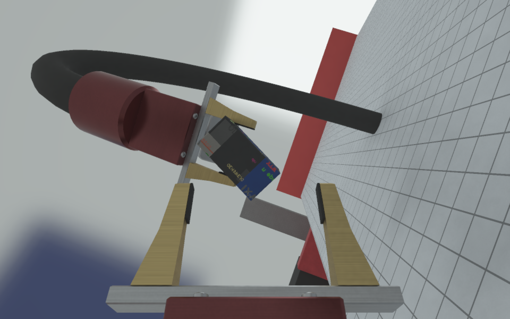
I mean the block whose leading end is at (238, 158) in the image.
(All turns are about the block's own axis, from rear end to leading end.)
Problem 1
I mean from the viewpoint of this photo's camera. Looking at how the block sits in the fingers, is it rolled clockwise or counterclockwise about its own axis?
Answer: clockwise
